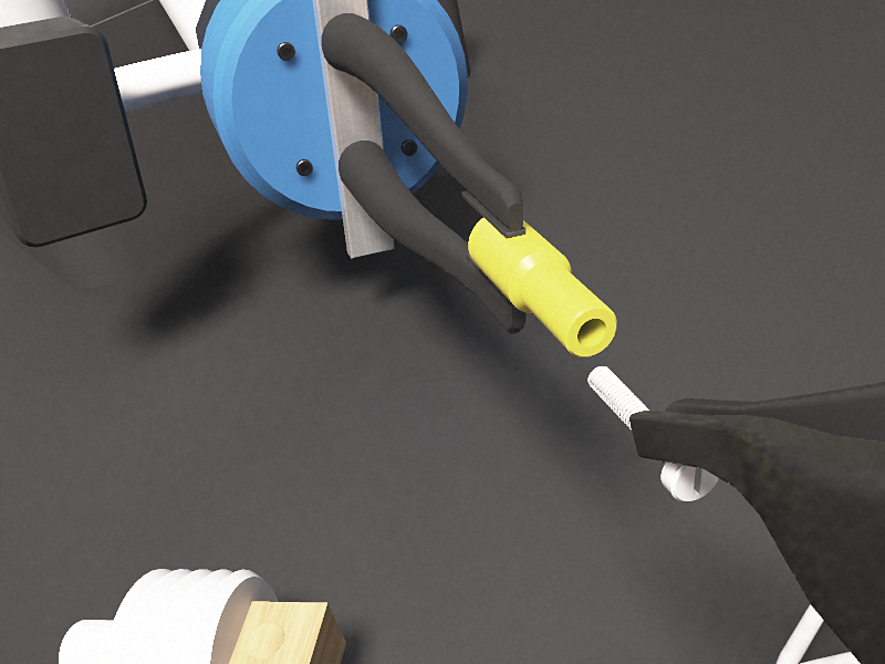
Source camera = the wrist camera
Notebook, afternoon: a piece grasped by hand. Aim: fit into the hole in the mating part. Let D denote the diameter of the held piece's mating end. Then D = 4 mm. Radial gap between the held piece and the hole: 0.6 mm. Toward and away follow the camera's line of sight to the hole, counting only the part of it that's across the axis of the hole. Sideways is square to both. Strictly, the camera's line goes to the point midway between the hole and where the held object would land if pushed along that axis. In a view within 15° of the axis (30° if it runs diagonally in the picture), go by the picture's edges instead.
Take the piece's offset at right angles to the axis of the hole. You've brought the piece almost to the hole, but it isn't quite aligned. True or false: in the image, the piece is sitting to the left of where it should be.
True
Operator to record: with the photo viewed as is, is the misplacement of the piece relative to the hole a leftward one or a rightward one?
Leftward
